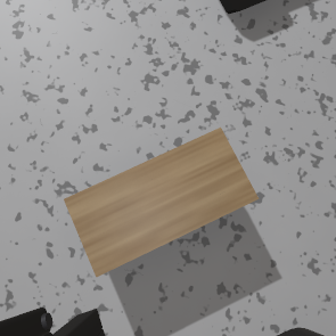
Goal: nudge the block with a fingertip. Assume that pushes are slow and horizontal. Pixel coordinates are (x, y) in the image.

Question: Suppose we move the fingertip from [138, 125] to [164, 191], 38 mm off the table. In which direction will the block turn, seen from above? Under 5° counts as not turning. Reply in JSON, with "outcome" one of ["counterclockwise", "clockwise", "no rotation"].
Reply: {"outcome": "clockwise"}
